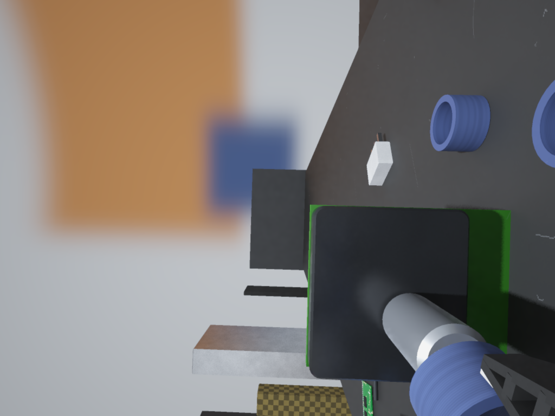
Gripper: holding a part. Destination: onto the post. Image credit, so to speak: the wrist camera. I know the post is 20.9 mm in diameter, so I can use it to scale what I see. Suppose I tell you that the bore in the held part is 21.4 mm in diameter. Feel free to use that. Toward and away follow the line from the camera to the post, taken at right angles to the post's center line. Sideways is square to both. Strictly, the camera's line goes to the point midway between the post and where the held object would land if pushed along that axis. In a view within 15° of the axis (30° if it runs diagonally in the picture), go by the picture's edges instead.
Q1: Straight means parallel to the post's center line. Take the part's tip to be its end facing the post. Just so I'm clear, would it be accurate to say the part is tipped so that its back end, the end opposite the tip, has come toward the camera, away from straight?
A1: No
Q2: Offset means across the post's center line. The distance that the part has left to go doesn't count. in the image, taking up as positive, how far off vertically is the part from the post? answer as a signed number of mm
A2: -3.6 mm
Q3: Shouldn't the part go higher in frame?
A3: Yes
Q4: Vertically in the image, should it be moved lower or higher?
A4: Higher
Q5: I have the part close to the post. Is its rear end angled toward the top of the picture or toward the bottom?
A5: Bottom
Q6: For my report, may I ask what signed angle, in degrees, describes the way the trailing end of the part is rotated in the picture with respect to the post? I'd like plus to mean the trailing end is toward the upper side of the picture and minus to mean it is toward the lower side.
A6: -8°
